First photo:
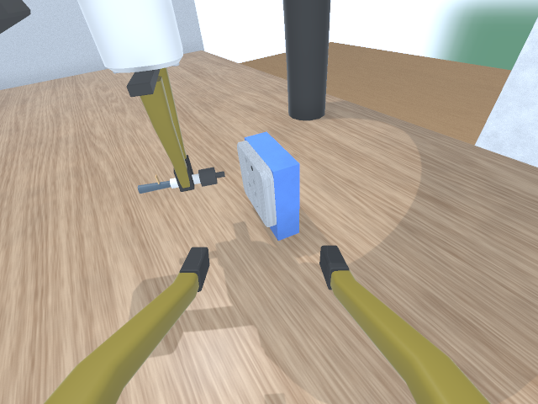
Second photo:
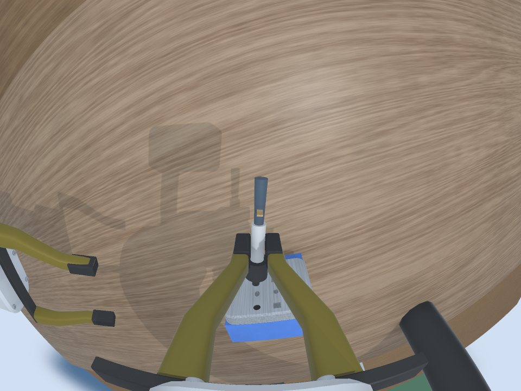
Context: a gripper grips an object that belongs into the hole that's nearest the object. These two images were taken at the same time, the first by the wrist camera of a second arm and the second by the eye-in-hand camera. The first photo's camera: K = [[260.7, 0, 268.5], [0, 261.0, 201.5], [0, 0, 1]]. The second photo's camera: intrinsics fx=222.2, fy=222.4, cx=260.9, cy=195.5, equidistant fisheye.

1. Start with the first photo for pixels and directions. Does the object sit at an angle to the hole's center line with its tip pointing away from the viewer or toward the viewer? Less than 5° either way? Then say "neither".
Toward
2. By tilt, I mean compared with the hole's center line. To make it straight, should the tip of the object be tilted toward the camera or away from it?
The tip should be tilted 10° away from the camera.
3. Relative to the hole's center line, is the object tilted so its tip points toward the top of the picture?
No
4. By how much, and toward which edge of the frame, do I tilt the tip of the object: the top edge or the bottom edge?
6° toward the top edge
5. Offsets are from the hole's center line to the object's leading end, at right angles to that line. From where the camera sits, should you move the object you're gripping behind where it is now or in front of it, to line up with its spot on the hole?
In front
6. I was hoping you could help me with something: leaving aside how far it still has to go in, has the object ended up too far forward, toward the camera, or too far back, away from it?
back
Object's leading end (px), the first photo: [224, 173]
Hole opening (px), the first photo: [251, 168]
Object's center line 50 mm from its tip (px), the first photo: [170, 183]
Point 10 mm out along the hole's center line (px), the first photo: [242, 171]
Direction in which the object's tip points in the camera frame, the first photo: [0.98, -0.19, 0.10]
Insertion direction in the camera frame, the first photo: [0.91, -0.31, 0.26]
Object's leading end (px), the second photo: [255, 283]
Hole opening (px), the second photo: [256, 307]
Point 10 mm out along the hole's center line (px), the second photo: [254, 299]
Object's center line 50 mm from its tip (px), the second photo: [258, 222]
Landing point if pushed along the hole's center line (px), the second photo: [261, 307]
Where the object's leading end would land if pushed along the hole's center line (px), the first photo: [250, 166]
